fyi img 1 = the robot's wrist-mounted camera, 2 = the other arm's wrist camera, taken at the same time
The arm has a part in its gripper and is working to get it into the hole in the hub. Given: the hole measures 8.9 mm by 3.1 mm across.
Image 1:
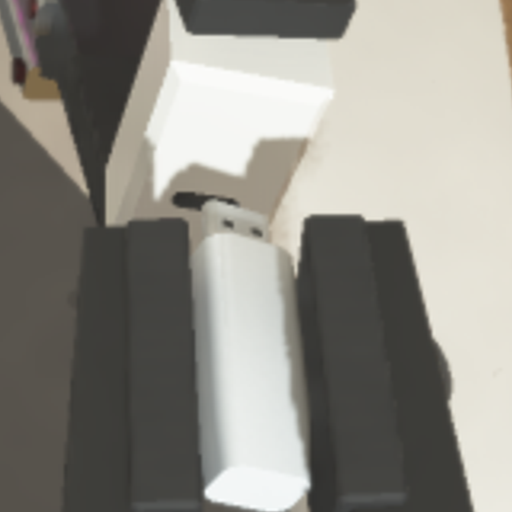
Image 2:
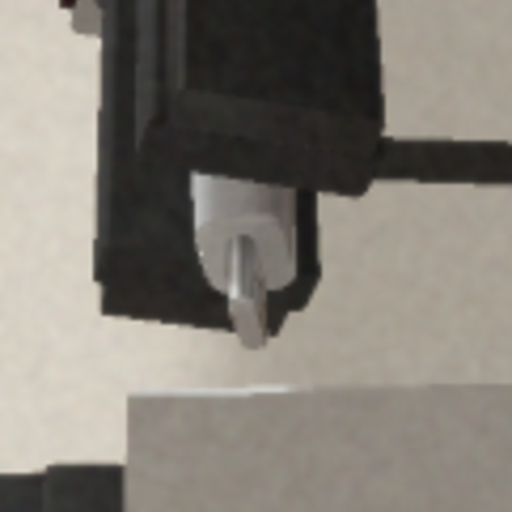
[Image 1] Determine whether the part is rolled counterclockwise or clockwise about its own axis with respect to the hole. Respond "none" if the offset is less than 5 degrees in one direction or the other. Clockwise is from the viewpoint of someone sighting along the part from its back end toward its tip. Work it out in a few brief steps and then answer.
Across its tip, its midline runs from (203, 203) to (266, 222)
Matched to the hole, that would run from (201, 207) to (269, 218)
So it's rolled about 11° clockwise
Answer: Clockwise
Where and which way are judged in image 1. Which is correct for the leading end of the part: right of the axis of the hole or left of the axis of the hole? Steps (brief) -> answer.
Tip at (235, 212), hole at (205, 203)
Gap along the axis ≈ 11.4 mm
Pushed straight in, it lands at (229, 142)
Its miss has a component of 28.4 px right
Scale that way ≈ 8.08 px/mm
Offset = 28.4 / 8.08 = 3.5 mm
Answer: Right
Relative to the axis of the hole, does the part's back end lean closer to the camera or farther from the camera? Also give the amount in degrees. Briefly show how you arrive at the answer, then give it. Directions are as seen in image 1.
If it were straight, the part would be seen about 48° from end-on
It's seen about 48° from end-on
Its back end leans 48 - 48 = 0°
Answer: 0 degrees
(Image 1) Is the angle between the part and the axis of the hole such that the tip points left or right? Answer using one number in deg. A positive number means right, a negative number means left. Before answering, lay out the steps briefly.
Tip at (235, 212)
30 mm back along its center line: (253, 433)
If it were straight, that would be at (253, 433)
The difference has a component of 0.0 px left
At about 9.88 px/mm, that's 0.0 / 9.88 = 0.0 mm
Its back end leans asin(0.0 / 30) = 0° that way
Answer: 0
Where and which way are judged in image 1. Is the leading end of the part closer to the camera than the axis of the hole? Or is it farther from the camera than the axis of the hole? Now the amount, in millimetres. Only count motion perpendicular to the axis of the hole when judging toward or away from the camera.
Closer, 10.5 mm
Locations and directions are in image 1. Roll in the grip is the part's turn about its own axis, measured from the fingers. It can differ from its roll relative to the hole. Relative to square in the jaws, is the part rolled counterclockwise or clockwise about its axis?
Clockwise
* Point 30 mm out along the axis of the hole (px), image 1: (217, 400)
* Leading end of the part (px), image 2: (248, 325)
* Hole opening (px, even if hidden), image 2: (383, 438)
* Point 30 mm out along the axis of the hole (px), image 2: (362, 157)
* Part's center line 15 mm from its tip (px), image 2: (244, 188)
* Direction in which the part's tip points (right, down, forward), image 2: [0.01, 0.86, -0.51]
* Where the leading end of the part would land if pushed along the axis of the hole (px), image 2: (251, 439)
